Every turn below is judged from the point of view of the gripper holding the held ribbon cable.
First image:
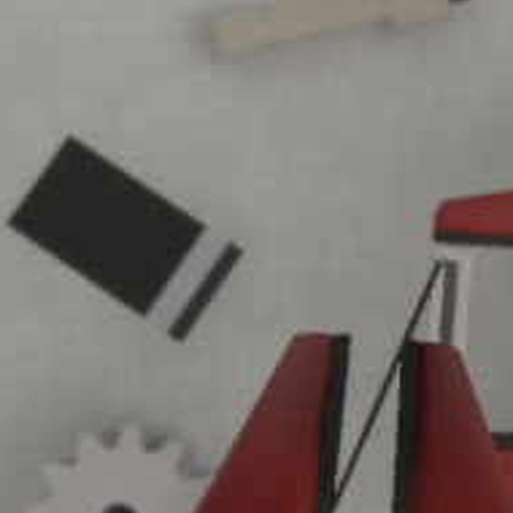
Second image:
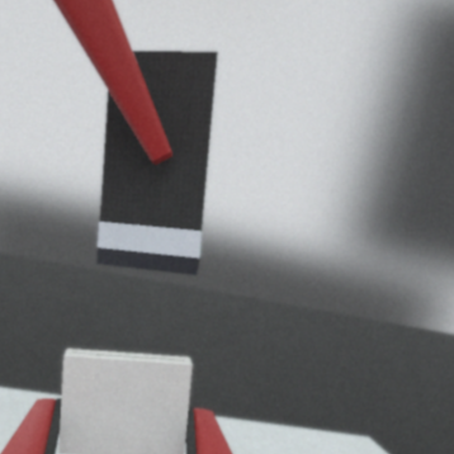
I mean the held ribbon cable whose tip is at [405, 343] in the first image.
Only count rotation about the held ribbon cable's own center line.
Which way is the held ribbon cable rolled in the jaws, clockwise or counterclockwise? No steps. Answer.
clockwise
